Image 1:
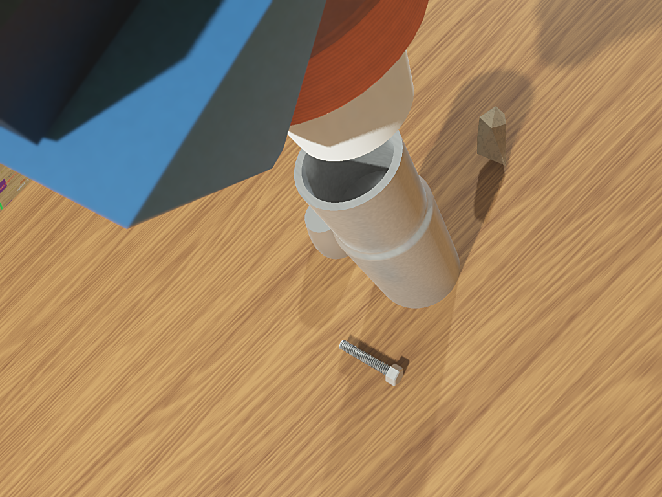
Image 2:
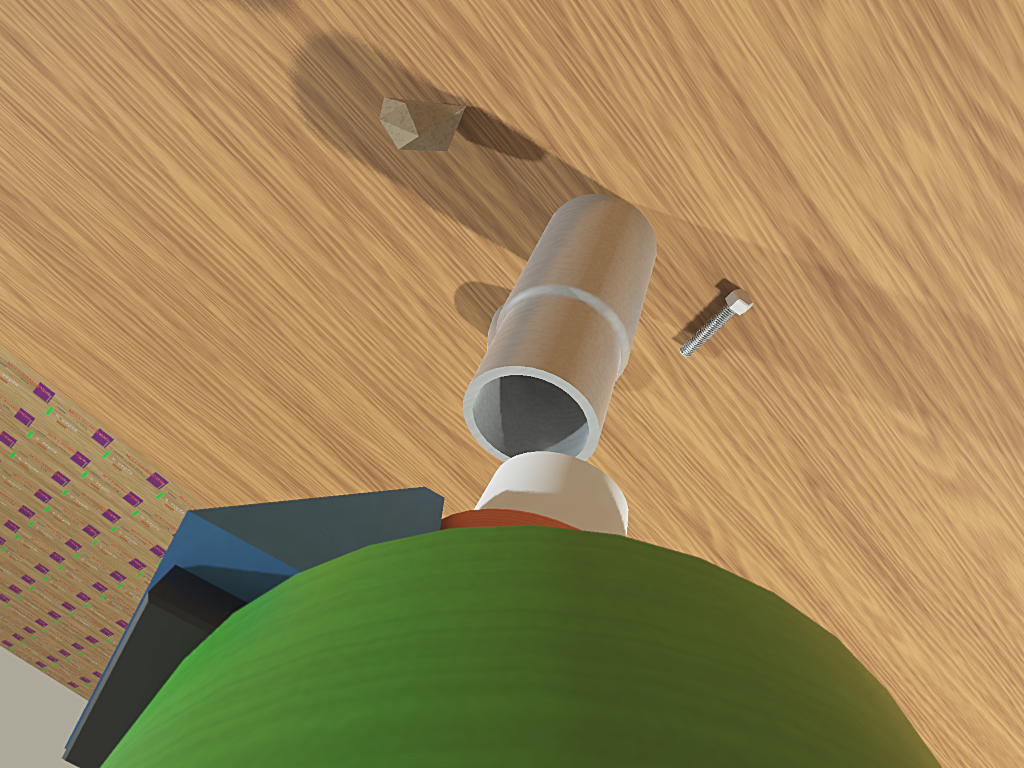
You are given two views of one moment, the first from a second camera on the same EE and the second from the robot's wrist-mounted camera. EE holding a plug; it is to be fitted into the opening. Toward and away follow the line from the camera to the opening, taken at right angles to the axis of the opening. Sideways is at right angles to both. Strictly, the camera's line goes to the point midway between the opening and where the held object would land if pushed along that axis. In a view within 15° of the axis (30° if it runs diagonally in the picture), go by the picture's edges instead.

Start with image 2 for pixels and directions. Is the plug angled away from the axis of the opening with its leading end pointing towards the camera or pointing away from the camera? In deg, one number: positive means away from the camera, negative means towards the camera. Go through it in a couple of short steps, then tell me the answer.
If it were straight, the plug would be seen about 51° from end-on
It's seen about 51° from end-on
Its rear end leans 51 - 51 = 0°
Final answer: 0
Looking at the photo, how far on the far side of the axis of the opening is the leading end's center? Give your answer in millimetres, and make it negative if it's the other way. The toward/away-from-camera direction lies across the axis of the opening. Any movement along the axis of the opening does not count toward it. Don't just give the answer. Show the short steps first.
Image 2: leading end at (558, 502), opening at (529, 422)
Image 1: leading end at (350, 106), opening at (345, 158)
Let g be the gap along the axis, d the offset away from image 2's camera, and s the offset to the right in image 2
s ≈ 12.5 mm
In image 2 it looks 12.8 mm out along the axis: 0.71 g + 0.7 d - 0.03 s = 12.8
In image 1 it looks 7.2 mm across the axis (right is positive): -0.76 d - 0.65 s = 7.2
Solving: g = 38.4 mm, d = -20.2 mm
Final answer: -20.2
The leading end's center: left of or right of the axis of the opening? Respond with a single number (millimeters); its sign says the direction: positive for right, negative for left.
12.5
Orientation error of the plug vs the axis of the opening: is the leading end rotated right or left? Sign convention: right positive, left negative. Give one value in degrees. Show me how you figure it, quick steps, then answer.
Leading end at (558, 502)
10 mm back along its center line: (546, 540)
If it were straight, that would be at (546, 540)
The difference has a component of 0.0 px left
At about 5.21 px/mm, that's 0.0 / 5.21 = 0.0 mm
Its rear end leans asin(0.0 / 10) = 0° that way
Final answer: 0
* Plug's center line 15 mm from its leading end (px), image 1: (323, 55)
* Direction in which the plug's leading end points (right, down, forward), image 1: [0.40, 0.40, 0.83]
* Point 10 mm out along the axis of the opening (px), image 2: (519, 448)
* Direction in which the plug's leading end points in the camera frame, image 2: [0.28, -0.62, 0.73]
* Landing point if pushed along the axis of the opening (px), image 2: (595, 384)
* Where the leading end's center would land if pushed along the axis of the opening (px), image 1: (398, 193)
